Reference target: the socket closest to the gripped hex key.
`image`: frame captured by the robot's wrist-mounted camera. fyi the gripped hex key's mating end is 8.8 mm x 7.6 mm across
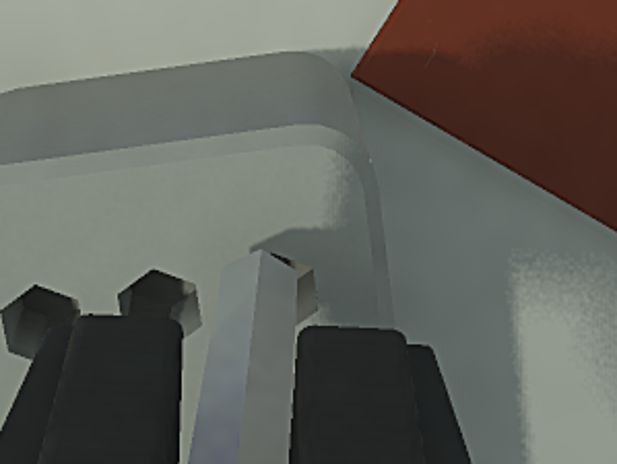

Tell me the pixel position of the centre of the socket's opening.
(276, 294)
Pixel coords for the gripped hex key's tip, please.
(259, 286)
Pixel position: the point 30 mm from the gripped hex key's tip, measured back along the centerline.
(241, 450)
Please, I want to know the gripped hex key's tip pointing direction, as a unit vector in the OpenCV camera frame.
[0.05, -0.24, 0.97]
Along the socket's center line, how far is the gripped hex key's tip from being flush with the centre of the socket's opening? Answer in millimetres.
4.6 mm
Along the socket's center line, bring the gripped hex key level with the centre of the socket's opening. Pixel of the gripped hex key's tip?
(258, 267)
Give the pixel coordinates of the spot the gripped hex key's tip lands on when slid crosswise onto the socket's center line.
(278, 314)
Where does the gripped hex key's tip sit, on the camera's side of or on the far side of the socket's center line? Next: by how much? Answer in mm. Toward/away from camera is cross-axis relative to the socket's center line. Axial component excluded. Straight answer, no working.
camera's side, 3.2 mm
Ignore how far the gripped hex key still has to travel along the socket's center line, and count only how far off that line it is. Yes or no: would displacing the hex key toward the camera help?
No
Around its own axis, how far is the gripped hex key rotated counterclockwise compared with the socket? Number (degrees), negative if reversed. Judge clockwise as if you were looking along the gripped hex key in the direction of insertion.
-10.8
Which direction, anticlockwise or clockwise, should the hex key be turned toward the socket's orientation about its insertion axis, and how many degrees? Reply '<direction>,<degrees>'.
anticlockwise,10.8
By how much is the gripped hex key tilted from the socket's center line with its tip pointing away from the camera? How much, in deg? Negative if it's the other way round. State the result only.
0.0
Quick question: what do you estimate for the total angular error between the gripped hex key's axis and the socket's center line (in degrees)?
3.9°
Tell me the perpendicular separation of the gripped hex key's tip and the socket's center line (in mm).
3.6 mm
